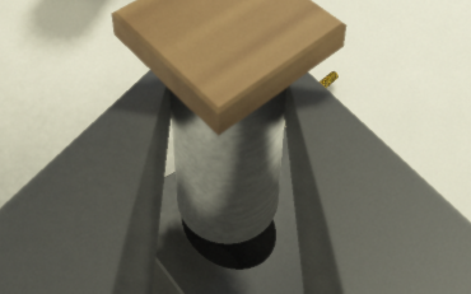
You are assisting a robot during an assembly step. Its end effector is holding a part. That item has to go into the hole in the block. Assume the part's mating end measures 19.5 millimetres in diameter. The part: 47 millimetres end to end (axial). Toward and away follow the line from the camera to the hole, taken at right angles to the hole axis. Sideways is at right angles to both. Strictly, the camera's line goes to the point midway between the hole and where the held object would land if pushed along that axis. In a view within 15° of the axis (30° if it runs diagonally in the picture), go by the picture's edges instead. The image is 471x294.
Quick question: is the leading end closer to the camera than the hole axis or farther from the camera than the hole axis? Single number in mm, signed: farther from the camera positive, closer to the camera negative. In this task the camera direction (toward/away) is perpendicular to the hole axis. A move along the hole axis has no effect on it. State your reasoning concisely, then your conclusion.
Leading end at x=227, y=195, hole at x=229, y=223
Gap along the axis ≈ 8.2 mm
Pushed straight in, it lands at x=215, y=222
Its miss has a component of 5.9 px closer to the camera
Scale that way ≈ 4.11 px/mm
Offset = 5.9 / 4.11 = 1.4 mm
Answer: -1.4
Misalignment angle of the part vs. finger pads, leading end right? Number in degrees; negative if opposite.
0
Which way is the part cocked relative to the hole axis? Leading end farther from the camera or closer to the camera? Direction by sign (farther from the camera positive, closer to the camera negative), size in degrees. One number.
12
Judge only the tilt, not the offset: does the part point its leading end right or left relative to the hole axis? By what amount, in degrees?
Right, 14°
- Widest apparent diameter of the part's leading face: 101 px
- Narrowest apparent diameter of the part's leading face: 91 px
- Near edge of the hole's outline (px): x=212, y=262
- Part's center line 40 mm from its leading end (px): x=227, y=48
